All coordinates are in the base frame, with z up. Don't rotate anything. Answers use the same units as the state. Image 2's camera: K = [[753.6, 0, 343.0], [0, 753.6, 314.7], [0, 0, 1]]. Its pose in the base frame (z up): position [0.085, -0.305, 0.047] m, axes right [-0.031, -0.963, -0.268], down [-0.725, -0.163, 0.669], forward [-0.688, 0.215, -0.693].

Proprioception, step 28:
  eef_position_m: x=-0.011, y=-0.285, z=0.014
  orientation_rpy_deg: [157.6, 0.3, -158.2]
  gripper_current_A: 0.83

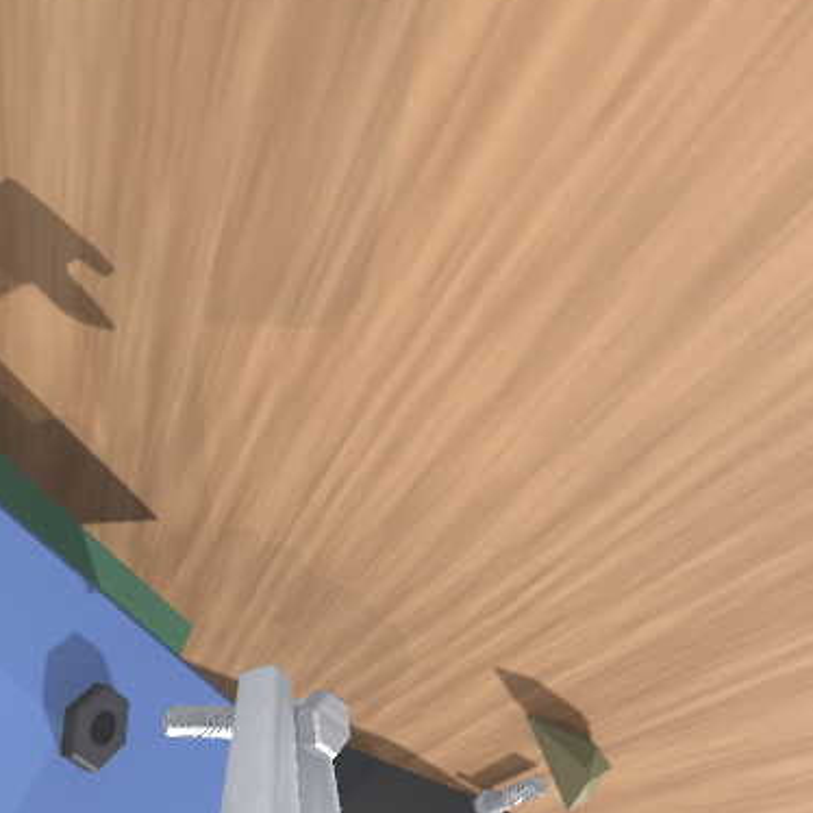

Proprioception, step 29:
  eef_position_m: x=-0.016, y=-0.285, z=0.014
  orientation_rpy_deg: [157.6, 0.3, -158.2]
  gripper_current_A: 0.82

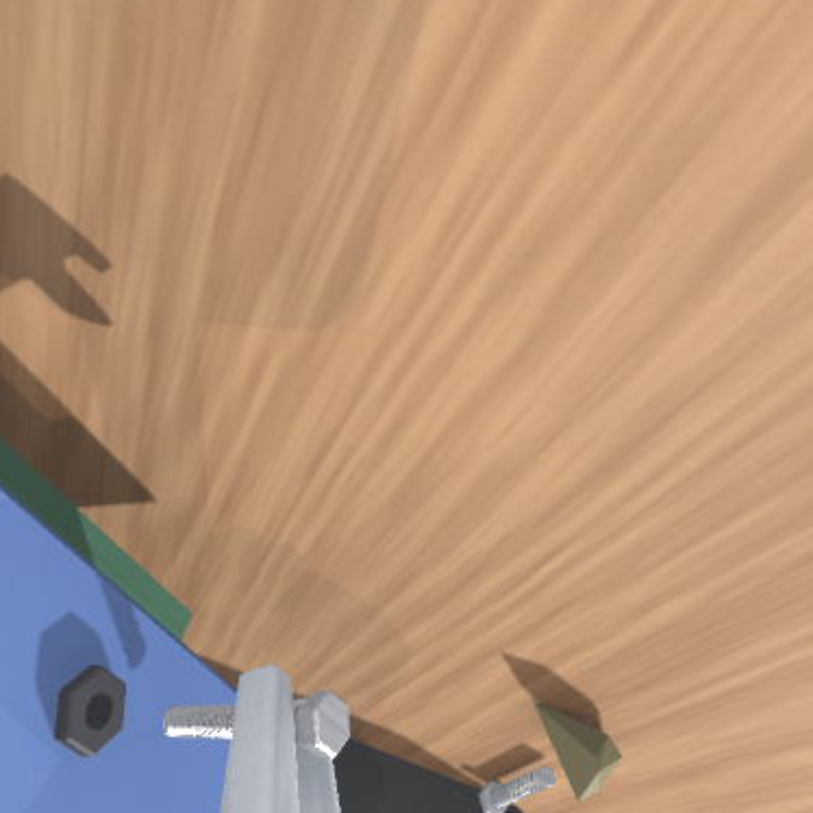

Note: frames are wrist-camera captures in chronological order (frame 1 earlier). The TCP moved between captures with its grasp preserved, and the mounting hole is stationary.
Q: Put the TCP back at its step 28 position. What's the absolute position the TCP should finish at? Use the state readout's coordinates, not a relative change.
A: x=-0.011, y=-0.285, z=0.014
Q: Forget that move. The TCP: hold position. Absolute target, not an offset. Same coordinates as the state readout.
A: x=-0.016, y=-0.285, z=0.014
